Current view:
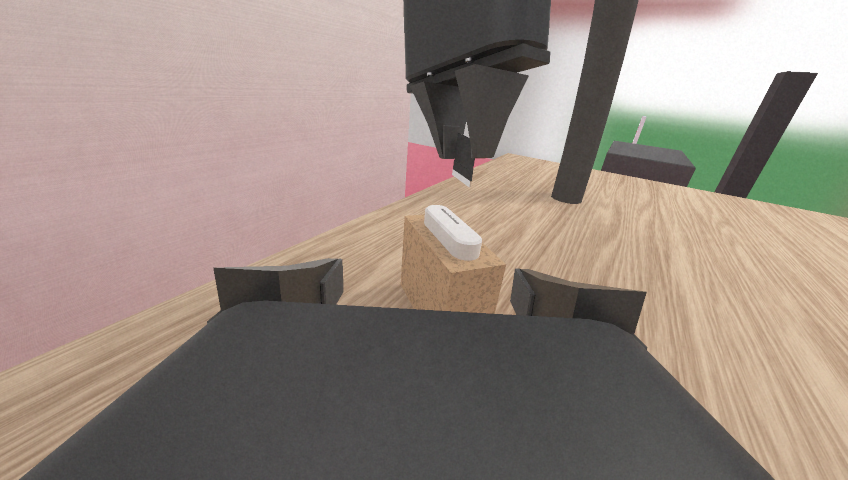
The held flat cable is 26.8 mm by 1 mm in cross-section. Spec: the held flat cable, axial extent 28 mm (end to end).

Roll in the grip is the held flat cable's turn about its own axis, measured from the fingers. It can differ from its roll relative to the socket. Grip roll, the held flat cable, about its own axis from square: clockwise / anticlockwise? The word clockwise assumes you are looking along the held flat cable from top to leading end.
clockwise

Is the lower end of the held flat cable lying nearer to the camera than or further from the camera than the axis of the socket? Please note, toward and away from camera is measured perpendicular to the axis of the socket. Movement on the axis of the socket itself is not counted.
nearer

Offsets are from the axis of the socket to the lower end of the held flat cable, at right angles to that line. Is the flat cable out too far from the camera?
No
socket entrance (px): [449, 215]
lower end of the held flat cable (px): [460, 180]
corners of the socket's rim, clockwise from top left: [440, 208], [442, 208], [459, 223], [457, 223]
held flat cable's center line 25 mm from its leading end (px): [466, 141]
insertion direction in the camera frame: [-0.08, 0.89, 0.46]
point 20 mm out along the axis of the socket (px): [453, 189]
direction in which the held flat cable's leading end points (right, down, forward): [-0.09, 0.88, 0.47]
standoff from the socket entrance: 29 mm
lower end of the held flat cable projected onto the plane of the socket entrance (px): [455, 221]
